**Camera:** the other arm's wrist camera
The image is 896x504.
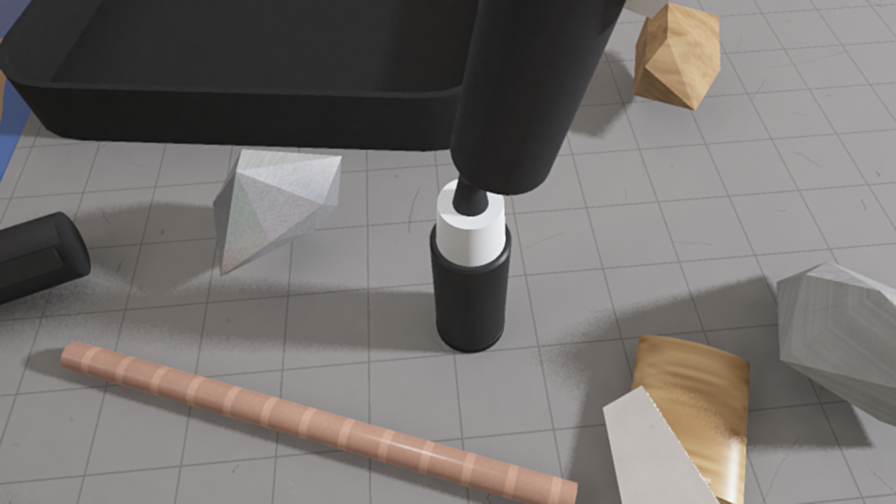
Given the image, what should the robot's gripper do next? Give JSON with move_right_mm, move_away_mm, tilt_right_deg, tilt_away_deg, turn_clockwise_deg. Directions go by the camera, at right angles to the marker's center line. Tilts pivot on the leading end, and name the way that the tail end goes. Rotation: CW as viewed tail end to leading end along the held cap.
{"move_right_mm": -5.8, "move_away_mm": -0.7, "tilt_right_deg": -9, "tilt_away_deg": 5, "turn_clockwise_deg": 0}
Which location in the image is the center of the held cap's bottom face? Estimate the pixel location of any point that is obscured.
(501, 153)
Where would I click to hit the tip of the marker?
(470, 175)
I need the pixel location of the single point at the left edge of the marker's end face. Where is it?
(458, 175)
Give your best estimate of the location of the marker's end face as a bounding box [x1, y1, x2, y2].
[458, 166, 482, 184]
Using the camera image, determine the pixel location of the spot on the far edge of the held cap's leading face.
(502, 114)
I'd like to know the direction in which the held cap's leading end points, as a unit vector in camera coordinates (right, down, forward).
[-0.15, 0.49, 0.86]
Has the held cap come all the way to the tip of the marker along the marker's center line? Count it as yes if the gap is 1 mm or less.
No
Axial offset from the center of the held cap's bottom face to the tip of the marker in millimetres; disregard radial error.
5.7 mm
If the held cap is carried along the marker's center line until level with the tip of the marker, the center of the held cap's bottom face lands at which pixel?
(499, 173)
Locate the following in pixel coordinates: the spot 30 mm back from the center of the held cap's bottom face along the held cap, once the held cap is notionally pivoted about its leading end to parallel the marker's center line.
(509, 14)
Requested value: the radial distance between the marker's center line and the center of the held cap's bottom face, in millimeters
5.8 mm
